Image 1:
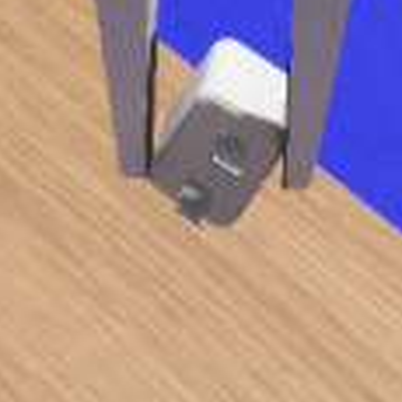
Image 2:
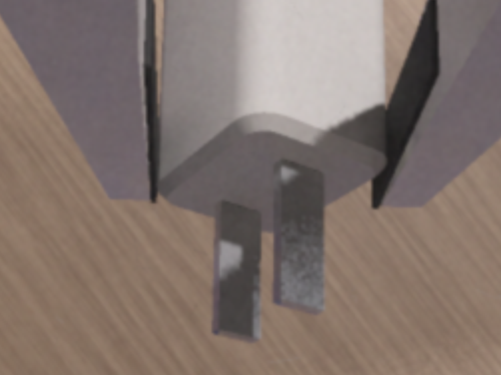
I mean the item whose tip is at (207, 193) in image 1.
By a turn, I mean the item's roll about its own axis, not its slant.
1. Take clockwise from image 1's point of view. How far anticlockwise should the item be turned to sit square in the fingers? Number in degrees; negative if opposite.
+31
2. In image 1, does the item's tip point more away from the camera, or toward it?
Toward
